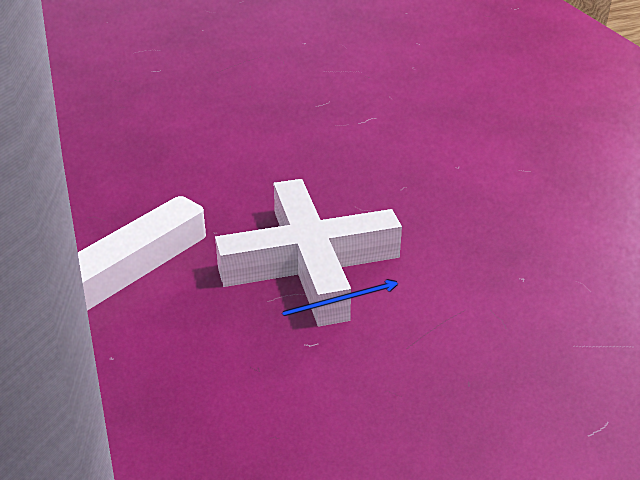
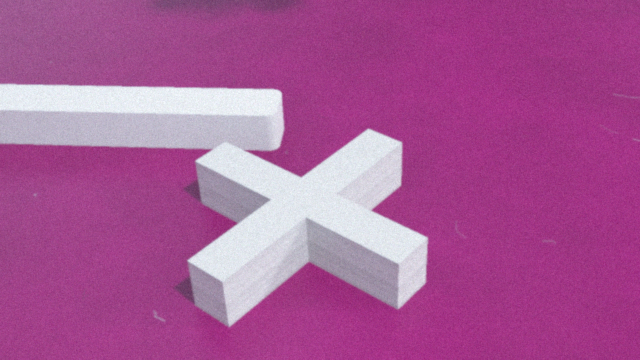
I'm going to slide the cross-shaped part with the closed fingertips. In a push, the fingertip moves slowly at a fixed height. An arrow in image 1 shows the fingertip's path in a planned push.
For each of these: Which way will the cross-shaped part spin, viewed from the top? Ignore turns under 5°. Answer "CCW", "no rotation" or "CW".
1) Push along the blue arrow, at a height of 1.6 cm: CCW
